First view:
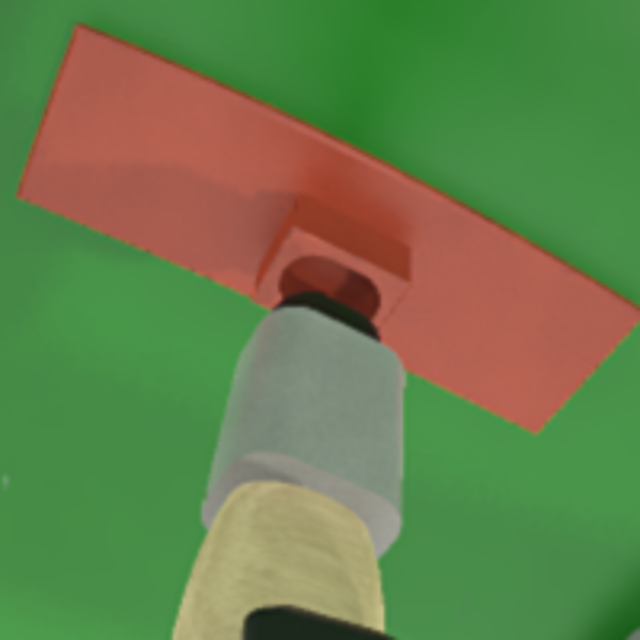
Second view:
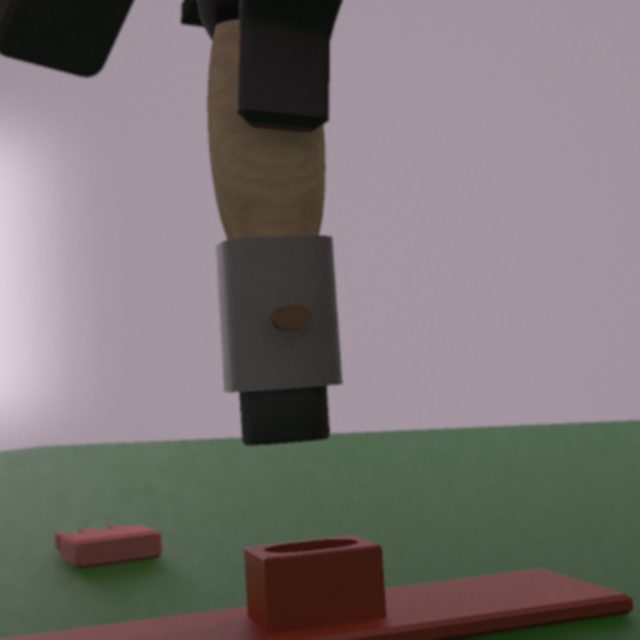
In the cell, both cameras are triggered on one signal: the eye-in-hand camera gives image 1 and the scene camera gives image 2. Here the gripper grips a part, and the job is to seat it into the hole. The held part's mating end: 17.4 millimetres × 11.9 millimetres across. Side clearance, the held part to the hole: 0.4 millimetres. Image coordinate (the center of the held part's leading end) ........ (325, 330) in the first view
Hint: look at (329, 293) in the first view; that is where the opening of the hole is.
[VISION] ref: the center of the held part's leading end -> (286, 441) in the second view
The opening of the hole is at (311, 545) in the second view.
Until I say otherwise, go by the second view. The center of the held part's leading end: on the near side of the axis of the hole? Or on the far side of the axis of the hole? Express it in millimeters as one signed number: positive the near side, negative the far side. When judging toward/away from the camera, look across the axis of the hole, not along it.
-5
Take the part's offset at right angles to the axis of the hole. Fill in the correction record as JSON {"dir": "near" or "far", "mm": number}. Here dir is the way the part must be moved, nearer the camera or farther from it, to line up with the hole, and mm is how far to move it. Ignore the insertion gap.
{"dir": "near", "mm": 5}
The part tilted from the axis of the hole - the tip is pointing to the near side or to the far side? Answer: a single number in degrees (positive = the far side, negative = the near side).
0
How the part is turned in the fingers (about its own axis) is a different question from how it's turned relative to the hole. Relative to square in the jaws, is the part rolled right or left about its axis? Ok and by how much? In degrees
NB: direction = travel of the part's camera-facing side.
Left, 1 degree
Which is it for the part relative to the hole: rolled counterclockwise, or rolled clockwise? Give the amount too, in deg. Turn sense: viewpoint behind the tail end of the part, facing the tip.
Clockwise, 1 degree
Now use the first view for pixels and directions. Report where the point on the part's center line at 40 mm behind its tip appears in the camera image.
(299, 526)
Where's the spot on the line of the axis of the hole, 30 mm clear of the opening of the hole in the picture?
(316, 404)
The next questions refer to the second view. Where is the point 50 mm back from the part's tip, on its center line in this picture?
(270, 189)
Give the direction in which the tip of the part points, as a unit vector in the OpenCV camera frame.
[0.07, 0.99, -0.09]
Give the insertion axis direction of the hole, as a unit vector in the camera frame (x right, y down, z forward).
[0.07, 0.99, -0.09]
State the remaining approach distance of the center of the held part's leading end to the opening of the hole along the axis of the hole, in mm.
20 mm
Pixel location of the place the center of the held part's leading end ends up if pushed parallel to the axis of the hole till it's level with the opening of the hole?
(292, 543)
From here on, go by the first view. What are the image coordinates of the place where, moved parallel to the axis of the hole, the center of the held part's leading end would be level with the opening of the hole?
(333, 264)
